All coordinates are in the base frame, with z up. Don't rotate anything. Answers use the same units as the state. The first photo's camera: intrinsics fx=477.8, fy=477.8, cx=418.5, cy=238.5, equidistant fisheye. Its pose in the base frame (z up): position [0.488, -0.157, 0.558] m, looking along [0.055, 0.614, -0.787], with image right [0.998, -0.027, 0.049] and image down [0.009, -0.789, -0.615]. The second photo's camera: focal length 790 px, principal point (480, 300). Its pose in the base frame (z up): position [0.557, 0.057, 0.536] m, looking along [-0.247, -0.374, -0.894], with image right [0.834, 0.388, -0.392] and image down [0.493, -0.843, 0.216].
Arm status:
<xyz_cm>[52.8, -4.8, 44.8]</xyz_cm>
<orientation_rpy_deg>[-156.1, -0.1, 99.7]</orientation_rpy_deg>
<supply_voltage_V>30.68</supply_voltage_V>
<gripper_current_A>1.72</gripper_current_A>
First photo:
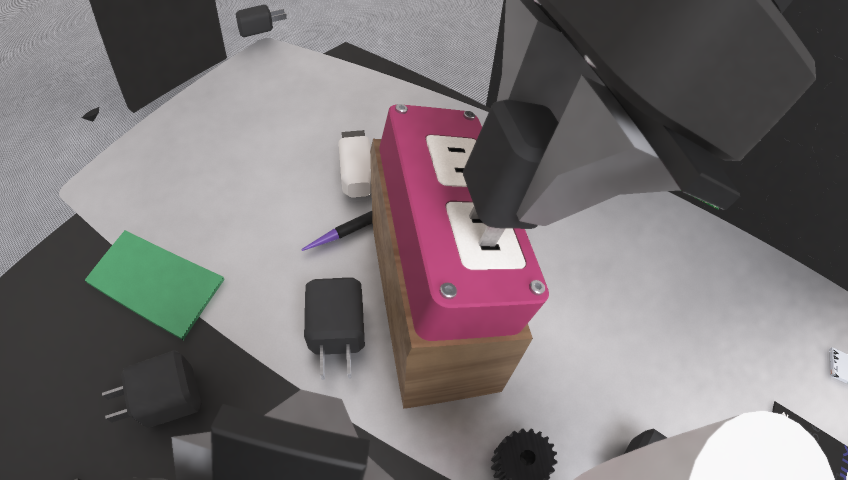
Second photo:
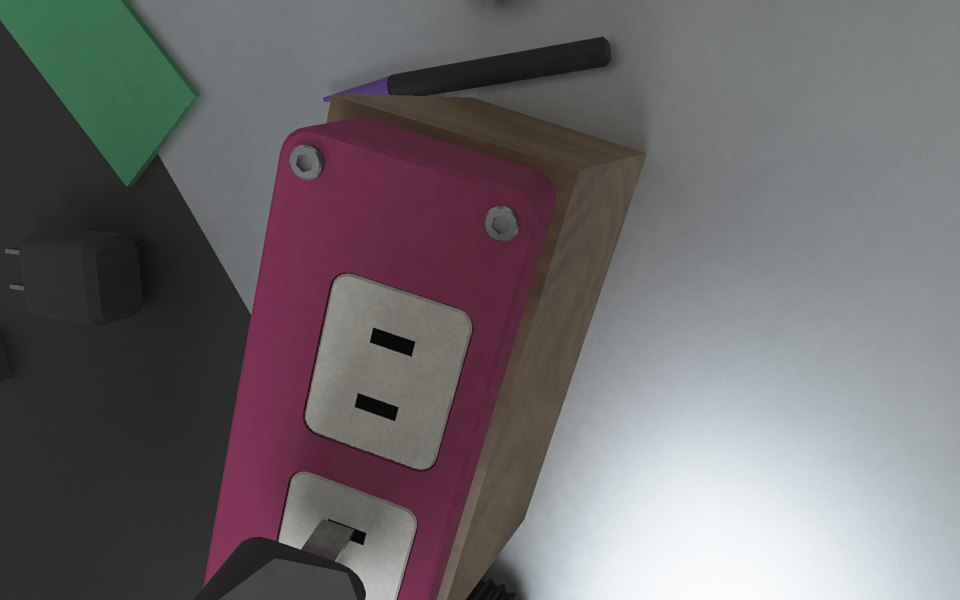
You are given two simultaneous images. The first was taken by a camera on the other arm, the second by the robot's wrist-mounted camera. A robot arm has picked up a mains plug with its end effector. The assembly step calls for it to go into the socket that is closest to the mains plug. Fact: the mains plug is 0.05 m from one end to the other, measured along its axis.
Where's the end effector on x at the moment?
52.8
